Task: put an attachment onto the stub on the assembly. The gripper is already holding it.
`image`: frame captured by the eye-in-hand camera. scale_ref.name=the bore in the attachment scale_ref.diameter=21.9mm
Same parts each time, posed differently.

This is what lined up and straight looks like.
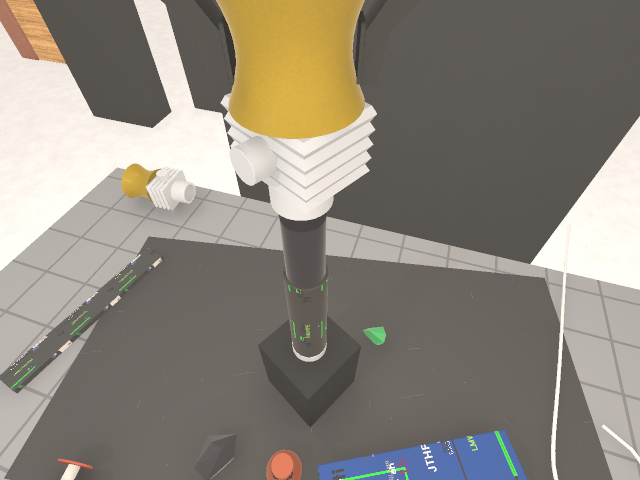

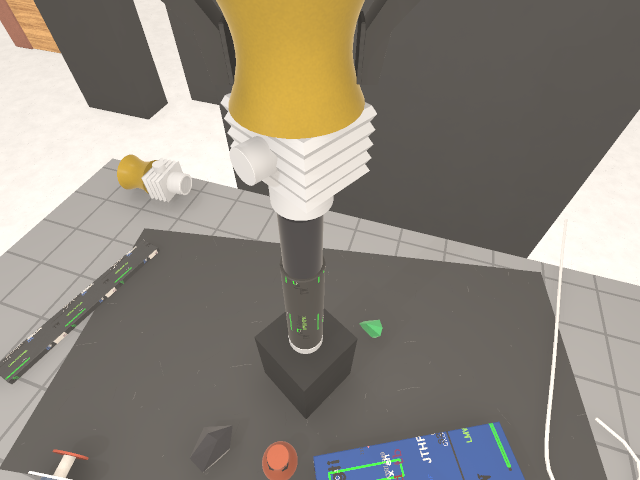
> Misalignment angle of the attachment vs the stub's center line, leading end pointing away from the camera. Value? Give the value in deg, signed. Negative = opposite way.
-1.0

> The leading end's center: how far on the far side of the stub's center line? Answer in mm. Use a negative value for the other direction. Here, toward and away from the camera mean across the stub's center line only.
-2.0
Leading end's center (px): (302, 198)
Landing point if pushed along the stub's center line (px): (302, 208)
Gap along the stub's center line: 5.9 mm

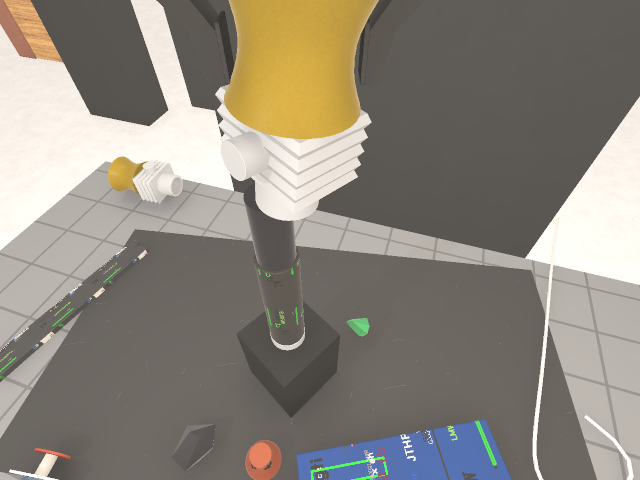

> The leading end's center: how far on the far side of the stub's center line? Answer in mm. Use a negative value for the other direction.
-7.3
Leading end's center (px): (287, 198)
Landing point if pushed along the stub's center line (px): (287, 203)
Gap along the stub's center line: 3.2 mm

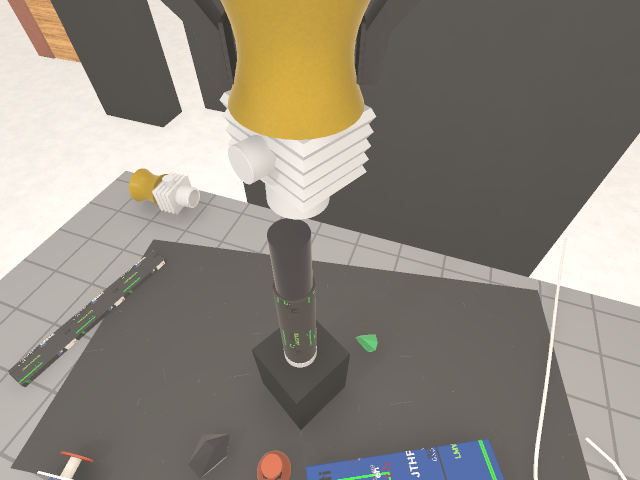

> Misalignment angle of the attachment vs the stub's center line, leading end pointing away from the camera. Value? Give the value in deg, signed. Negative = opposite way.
1.2

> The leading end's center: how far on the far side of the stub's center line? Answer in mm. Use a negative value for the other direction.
-1.0
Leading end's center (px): (298, 197)
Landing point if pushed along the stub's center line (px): (300, 234)
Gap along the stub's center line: 24.2 mm

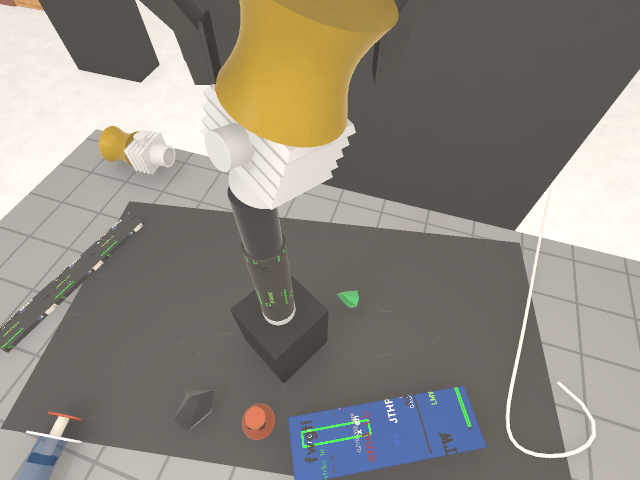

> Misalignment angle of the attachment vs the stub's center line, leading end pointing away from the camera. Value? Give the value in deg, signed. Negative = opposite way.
5.2

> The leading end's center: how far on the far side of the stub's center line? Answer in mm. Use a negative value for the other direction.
-4.6
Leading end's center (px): (260, 184)
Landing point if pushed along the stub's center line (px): (262, 195)
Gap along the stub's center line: 7.1 mm

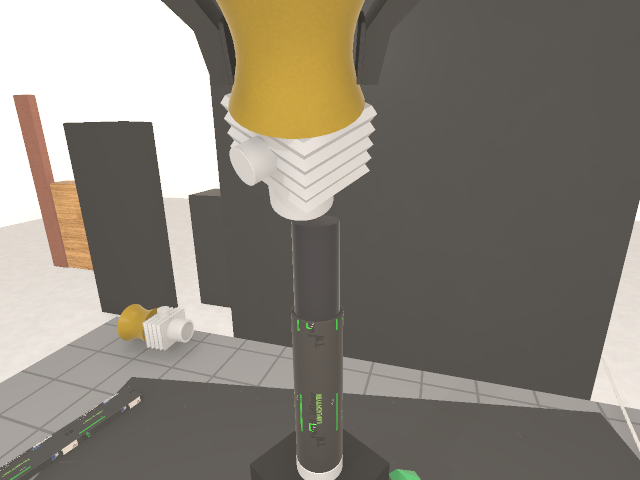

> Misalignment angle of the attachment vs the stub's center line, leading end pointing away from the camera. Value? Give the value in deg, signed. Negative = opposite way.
32.5

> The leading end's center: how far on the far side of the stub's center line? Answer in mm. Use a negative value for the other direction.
0.2
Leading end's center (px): (302, 198)
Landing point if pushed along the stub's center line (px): (302, 220)
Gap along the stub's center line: 9.8 mm

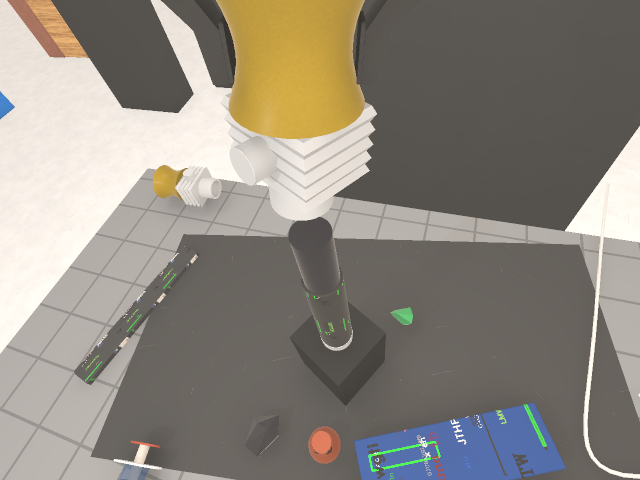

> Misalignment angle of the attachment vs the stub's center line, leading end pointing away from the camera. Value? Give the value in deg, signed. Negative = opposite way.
-3.9

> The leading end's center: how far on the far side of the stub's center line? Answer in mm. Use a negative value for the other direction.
2.0
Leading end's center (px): (302, 198)
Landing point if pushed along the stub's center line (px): (310, 229)
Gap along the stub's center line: 22.6 mm
